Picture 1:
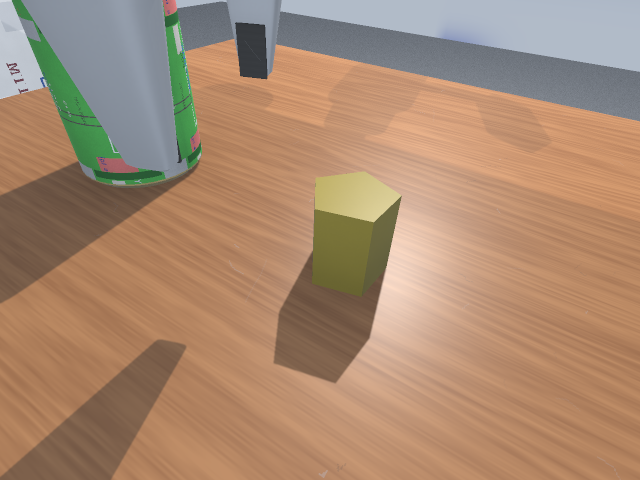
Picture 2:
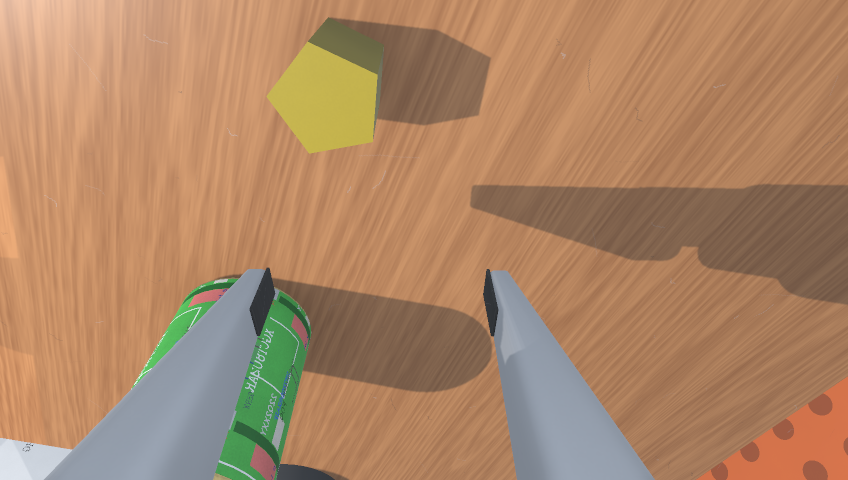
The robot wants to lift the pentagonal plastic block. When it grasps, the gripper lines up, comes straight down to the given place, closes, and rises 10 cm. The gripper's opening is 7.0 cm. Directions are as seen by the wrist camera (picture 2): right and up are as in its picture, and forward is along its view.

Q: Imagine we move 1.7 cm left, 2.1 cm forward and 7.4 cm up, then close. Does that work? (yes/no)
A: yes

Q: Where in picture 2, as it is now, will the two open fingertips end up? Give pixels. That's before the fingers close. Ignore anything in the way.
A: (246, 78) and (433, 82)

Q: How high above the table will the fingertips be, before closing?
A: 1.8 cm

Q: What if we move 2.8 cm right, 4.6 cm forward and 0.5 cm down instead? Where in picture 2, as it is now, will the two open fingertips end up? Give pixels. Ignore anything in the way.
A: (373, 282) and (533, 283)

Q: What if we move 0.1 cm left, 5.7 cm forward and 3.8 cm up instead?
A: (312, 186) and (465, 187)

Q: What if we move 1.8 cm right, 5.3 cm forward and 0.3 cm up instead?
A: (352, 262) and (508, 263)

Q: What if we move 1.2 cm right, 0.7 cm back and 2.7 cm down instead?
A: (304, 368) and (525, 368)

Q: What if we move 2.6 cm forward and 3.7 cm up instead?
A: (295, 177) and (475, 180)

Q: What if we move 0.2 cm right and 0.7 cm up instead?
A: (278, 258) and (490, 260)

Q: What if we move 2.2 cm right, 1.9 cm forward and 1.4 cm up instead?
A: (348, 239) and (535, 241)
